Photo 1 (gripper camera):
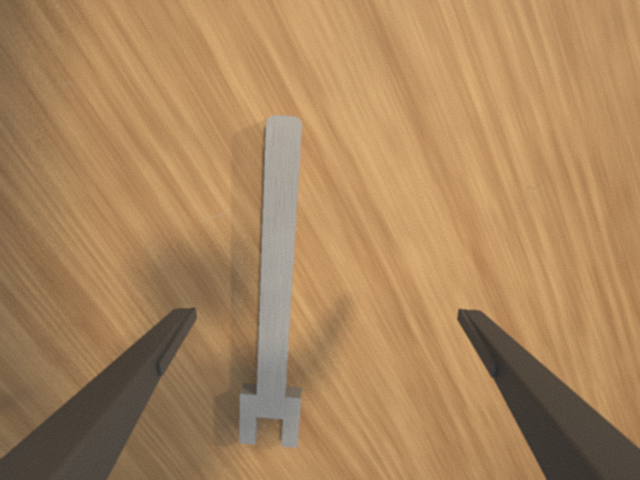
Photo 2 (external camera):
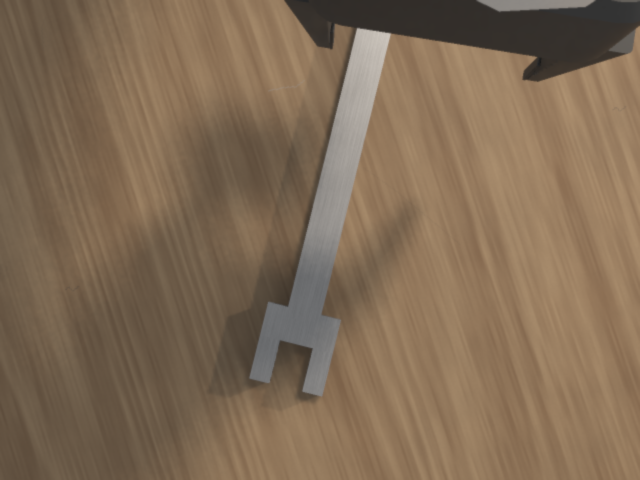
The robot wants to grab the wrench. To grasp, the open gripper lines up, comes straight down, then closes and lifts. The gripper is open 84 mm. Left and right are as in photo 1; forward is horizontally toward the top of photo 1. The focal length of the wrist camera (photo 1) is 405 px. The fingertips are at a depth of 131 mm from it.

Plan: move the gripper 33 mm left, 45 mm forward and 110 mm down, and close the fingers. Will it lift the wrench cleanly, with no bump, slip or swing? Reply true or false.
false

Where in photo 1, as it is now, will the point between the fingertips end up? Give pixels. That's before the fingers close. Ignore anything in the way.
[265, 138]

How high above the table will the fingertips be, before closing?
5 mm
